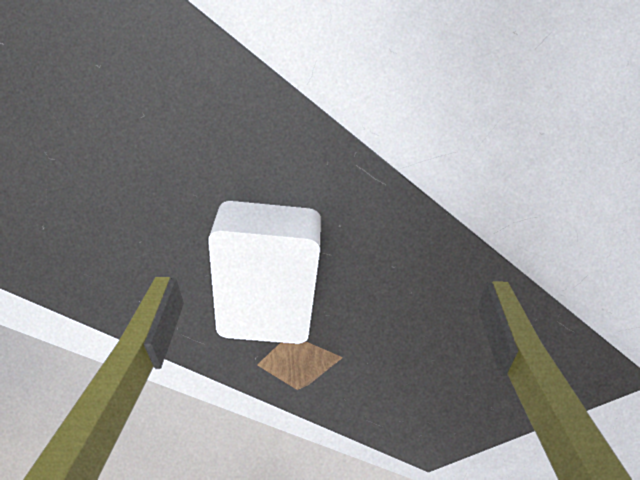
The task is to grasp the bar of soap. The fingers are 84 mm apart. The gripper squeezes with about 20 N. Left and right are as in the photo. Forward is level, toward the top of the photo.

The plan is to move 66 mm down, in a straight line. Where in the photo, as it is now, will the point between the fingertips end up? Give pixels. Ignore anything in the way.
(331, 168)

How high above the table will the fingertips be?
27 mm

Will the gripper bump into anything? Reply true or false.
false

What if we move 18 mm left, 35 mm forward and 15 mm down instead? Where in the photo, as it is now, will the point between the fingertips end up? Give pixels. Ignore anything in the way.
(262, 152)

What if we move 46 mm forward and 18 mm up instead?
(332, 192)
